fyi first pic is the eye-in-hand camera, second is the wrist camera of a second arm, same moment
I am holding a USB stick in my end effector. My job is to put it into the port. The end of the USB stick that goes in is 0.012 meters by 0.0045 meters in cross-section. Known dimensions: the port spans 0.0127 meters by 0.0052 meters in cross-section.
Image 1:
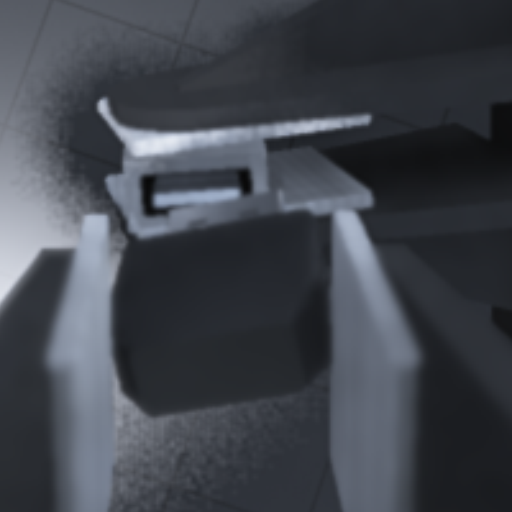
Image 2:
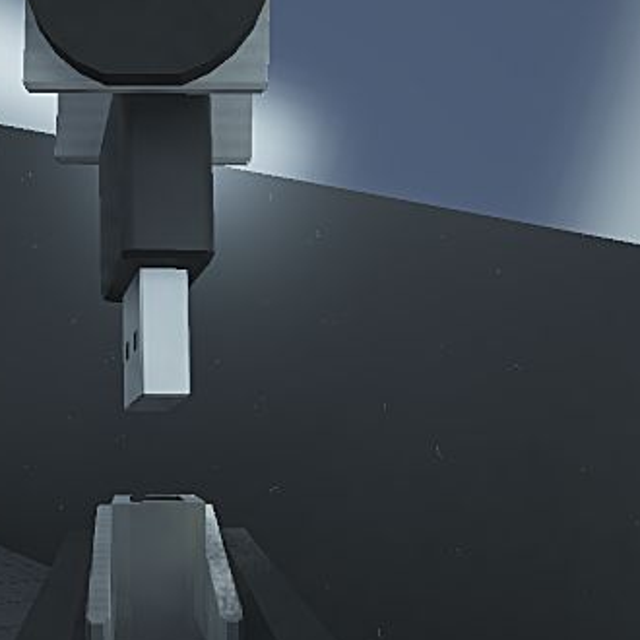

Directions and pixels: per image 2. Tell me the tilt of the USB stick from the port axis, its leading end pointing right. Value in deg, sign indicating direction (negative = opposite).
0.3
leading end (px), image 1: (229, 218)
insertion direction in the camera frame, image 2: [0.01, 1.00, -0.04]
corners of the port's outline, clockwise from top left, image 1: (138, 174), (251, 166), (254, 210), (142, 217)
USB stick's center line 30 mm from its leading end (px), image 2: (149, 105)
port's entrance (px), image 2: (156, 498)

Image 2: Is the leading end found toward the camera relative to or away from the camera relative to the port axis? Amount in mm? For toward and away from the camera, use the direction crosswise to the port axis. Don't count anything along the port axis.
toward, 3 mm

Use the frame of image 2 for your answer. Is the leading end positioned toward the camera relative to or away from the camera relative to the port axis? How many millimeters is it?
toward, 3 mm
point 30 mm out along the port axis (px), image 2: (152, 200)

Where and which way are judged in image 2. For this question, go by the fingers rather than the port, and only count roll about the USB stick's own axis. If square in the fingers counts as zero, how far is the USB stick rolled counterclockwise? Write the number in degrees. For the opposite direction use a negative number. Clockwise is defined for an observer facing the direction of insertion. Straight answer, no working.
11.8
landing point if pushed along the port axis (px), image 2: (156, 500)
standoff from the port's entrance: 9 mm
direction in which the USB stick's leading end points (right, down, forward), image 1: [0.05, -0.26, 0.97]
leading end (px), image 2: (155, 404)
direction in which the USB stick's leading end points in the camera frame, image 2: [0.02, 0.99, -0.10]
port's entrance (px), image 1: (196, 192)
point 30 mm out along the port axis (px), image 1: (200, 302)
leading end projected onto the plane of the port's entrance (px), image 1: (226, 190)

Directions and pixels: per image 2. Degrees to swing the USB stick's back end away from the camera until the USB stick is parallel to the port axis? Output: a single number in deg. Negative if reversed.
-3.5

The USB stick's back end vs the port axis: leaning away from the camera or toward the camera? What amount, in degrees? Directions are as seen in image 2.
away, 3.5°

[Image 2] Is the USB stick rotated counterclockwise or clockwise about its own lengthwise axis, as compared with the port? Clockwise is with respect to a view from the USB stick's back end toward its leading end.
counterclockwise
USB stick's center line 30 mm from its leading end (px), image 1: (219, 349)
